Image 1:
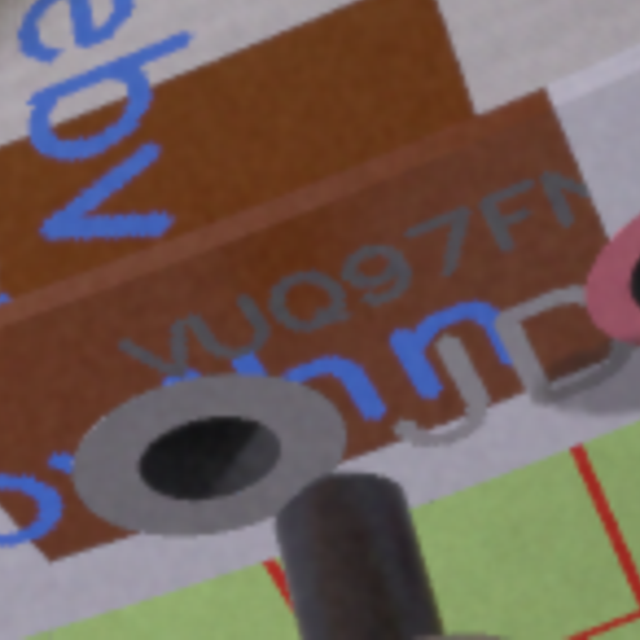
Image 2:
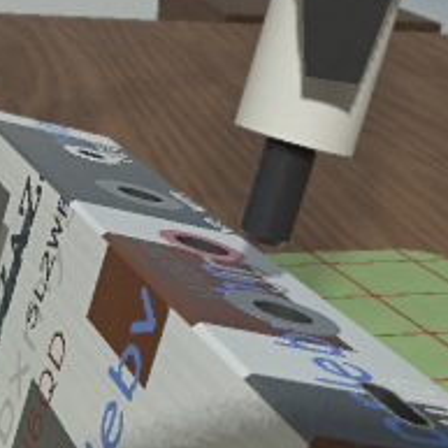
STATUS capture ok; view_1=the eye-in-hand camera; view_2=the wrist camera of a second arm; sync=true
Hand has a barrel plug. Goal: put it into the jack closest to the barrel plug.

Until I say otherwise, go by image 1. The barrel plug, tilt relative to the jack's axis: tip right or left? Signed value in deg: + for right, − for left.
-2

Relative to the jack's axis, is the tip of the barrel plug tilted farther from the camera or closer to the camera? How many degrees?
Farther, 1 degree

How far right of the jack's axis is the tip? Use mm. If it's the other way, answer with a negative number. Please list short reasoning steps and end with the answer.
Tip at (336, 498), jack at (209, 458)
Gap along the axis ≈ 5.6 mm
Pushed straight in, it lands at (314, 394)
Its miss has a component of 114.5 px right
Scale that way ≈ 23.35 px/mm
Offset = 114.5 / 23.35 = 4.9 mm
So: 4.9

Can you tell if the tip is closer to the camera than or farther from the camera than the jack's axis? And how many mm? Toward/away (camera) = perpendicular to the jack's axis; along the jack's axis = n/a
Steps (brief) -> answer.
Image 1: tip at (336, 498), jack at (209, 458)
Image 2: tip at (262, 241), jack at (282, 312)
Let g be the gap along the axis, d the offset away from image 1's camera, and s the offset to the right in image 1
s ≈ 4.9 mm
In image 1 it looks 2.6 mm out along the axis: 0.81 g + 0.58 d - 0.02 s = 2.6
In image 2 it looks -4.3 mm across the axis (right is positive): 0.96 d - 0.27 s = -4.3
Solving: g = 5.6 mm, d = -3.1 mm
So: Closer, 3.1 mm
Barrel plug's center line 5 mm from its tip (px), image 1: (362, 597)
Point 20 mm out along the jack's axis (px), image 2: (346, 122)
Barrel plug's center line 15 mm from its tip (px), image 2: (304, 100)
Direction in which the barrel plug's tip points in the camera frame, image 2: [-0.26, 0.95, 0.18]
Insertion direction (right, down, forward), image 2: [-0.27, 0.94, 0.22]
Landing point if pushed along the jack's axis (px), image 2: (245, 291)

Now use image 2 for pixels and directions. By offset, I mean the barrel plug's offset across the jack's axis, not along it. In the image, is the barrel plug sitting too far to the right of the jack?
No

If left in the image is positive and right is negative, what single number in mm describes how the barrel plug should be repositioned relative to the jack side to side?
-4.2 mm

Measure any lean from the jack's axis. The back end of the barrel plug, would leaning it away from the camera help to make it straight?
No

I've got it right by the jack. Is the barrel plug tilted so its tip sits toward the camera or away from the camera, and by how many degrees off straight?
Tip toward the camera, 2°
